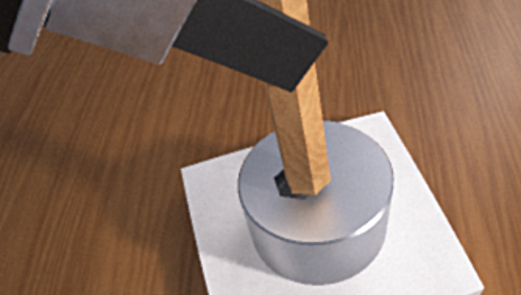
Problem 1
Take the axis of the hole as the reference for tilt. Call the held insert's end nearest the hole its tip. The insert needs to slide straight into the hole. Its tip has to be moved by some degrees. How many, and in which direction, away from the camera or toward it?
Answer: 6 degrees, away from the camera.
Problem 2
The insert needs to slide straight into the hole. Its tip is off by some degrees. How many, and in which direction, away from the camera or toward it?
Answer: 6 degrees, toward the camera.
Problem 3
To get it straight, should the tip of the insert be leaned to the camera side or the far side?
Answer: Lean it 6° to the far side.
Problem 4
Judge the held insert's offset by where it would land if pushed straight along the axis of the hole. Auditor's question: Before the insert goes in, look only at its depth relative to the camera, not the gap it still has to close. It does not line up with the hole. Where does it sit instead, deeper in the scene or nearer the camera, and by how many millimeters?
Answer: Nearer the camera, 2.6 mm
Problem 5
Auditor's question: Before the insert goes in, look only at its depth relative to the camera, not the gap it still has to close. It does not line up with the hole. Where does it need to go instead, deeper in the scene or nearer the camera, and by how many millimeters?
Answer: Deeper in the scene, 2.6 mm
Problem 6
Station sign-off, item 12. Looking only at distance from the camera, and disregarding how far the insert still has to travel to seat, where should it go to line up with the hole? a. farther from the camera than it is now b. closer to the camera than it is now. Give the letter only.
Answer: a
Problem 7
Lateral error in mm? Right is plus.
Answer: 5.4 mm
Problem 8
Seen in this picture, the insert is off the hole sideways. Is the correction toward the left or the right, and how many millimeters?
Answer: Toward the left, 5.4 mm
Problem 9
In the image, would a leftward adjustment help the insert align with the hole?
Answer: Yes
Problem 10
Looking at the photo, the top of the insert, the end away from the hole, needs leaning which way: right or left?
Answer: right
